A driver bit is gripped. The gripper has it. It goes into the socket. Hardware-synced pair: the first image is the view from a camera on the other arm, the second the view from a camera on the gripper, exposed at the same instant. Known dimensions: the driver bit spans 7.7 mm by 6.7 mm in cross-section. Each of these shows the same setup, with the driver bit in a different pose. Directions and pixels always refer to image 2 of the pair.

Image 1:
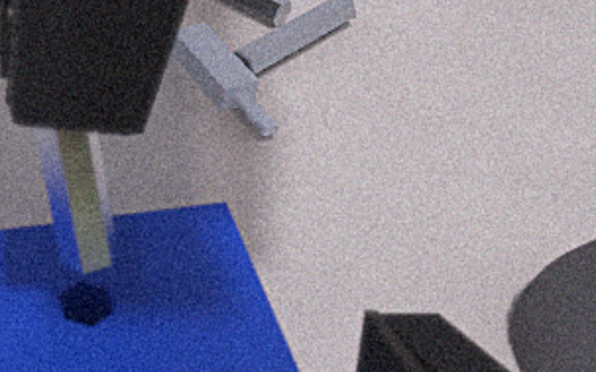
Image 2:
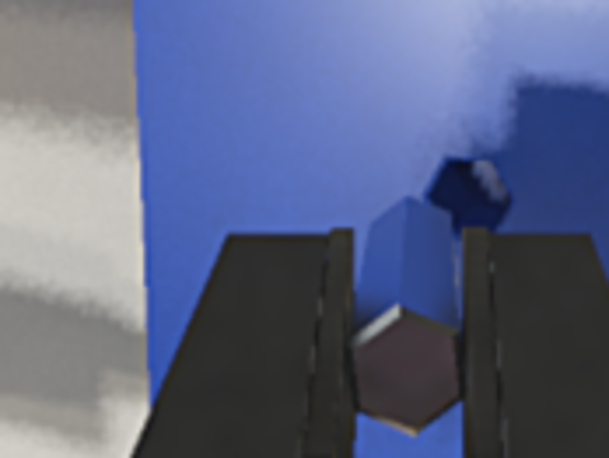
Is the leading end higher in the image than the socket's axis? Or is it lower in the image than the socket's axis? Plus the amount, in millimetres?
0 mm

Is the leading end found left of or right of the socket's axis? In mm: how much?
left, 1 mm
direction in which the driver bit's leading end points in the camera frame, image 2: [0.00, 0.02, 1.00]

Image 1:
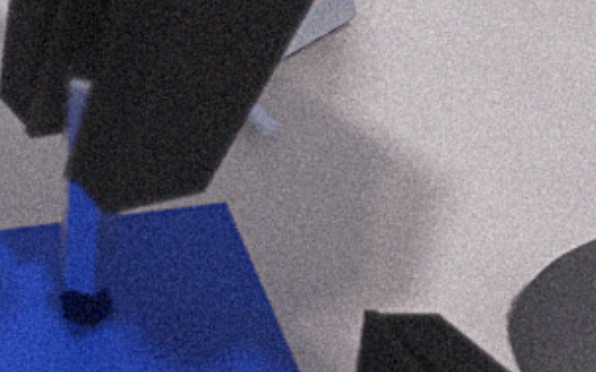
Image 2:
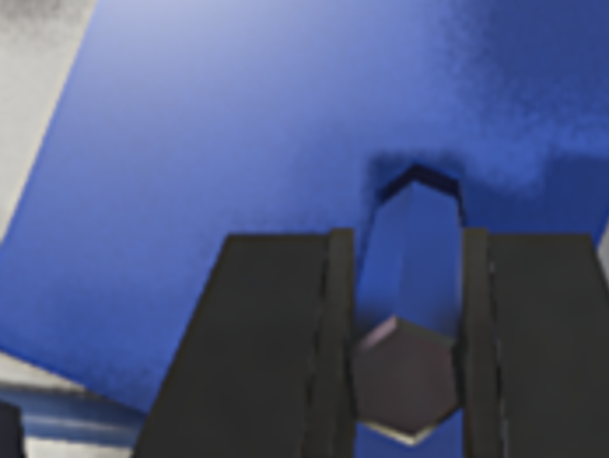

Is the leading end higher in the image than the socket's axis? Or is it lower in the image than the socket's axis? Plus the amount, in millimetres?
0 mm

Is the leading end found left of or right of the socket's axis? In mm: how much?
0 mm
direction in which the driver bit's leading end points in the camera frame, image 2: [0.02, -0.03, 1.00]
